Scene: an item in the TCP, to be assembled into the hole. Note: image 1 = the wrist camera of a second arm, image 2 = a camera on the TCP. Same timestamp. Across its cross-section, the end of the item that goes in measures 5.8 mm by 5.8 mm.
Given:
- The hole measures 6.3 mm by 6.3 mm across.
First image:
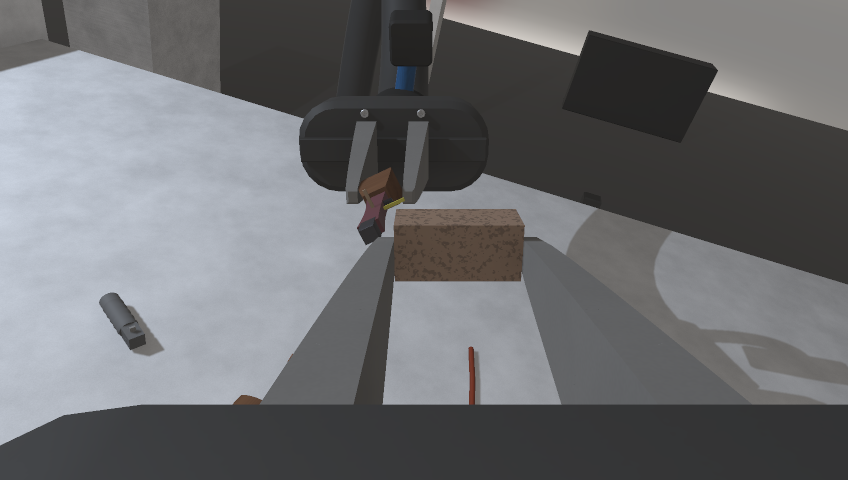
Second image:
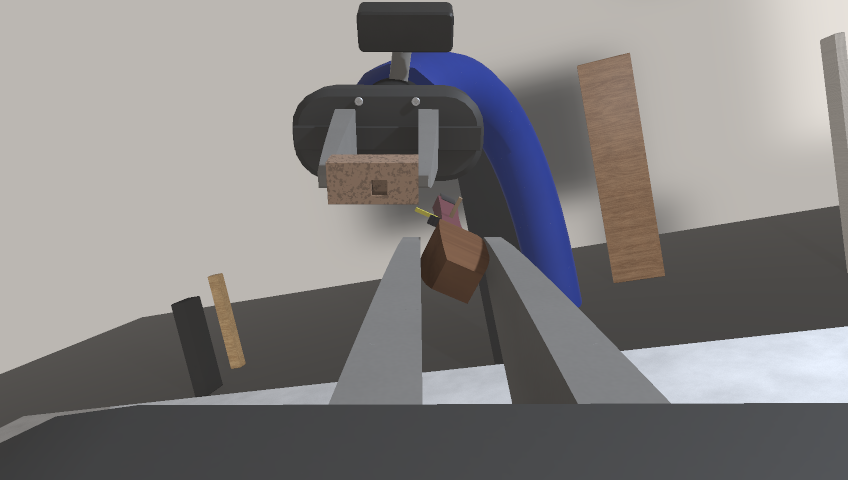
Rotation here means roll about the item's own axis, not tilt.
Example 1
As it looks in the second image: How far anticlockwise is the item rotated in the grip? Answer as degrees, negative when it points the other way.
-25

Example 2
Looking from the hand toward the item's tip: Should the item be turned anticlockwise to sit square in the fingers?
yes

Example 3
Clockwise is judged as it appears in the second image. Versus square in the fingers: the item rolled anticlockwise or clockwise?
clockwise
